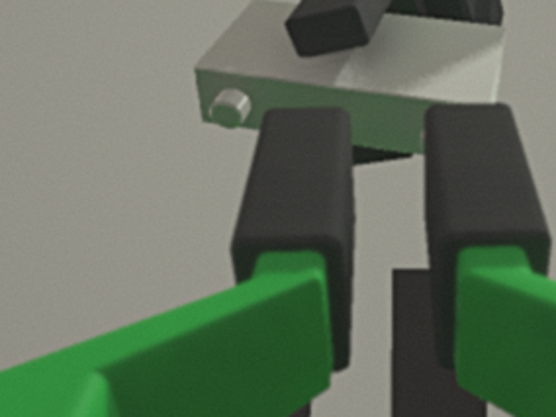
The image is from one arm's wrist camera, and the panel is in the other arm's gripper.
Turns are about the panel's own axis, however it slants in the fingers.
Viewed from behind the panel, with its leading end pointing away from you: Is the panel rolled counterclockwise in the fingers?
yes

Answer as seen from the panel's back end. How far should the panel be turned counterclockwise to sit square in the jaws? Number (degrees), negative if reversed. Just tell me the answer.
-19.9

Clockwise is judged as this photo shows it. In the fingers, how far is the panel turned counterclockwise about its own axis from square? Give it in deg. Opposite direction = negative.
-19.9
